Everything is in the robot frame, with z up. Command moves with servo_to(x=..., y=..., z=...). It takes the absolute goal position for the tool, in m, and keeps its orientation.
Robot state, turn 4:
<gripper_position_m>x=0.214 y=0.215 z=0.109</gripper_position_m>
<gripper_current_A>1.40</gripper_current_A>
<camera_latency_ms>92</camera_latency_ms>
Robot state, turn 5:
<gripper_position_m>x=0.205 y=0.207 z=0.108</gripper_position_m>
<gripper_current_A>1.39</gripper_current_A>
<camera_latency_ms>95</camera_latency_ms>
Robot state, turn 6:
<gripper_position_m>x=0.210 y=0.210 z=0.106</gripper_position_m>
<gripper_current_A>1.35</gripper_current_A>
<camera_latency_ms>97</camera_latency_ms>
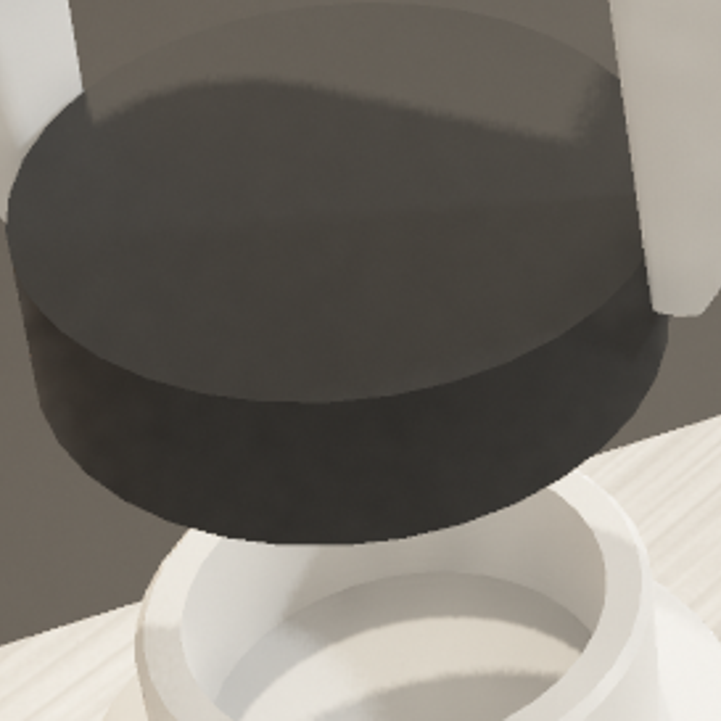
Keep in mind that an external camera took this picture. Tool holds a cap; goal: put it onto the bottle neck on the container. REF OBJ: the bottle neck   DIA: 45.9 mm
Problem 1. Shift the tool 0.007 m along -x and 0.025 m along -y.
servo_to(x=0.203, y=0.185, z=0.106)
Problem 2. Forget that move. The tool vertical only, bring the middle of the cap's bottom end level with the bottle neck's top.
servo_to(x=0.210, y=0.210, z=0.075)
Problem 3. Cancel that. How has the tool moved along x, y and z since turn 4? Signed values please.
x=-0.004 y=-0.005 z=-0.003
